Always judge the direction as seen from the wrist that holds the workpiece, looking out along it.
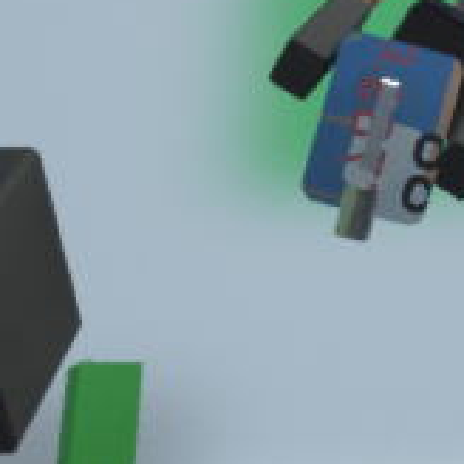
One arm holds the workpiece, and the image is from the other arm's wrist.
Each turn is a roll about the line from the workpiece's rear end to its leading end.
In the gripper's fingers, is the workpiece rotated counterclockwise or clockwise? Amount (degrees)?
clockwise, 17 deg
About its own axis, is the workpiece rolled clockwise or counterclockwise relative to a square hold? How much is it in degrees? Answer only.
clockwise, 17 deg
